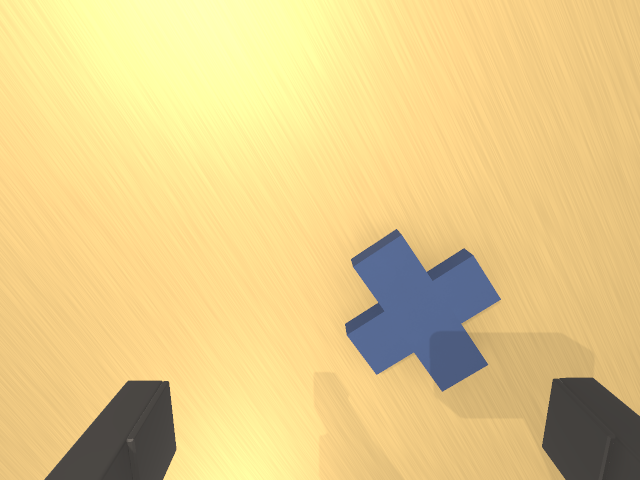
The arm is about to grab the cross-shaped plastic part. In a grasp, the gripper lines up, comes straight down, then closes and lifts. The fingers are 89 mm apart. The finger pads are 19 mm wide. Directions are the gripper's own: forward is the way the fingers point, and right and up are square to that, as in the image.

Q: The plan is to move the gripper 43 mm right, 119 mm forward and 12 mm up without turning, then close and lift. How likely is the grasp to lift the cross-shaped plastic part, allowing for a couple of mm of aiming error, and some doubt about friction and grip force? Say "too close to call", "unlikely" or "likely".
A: too close to call

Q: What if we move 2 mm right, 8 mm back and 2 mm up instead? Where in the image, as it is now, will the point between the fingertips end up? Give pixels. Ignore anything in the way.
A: (373, 430)

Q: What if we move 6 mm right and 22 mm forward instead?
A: (373, 363)

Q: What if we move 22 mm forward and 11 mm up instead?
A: (353, 329)
